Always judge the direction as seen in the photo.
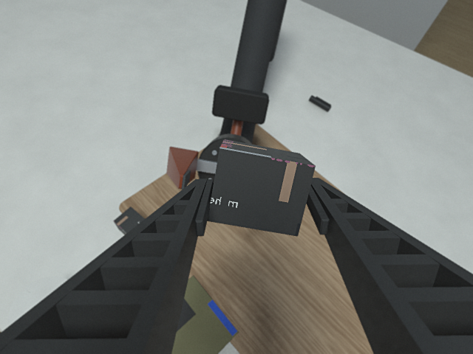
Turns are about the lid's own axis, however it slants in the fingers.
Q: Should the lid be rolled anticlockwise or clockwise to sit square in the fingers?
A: Anticlockwise
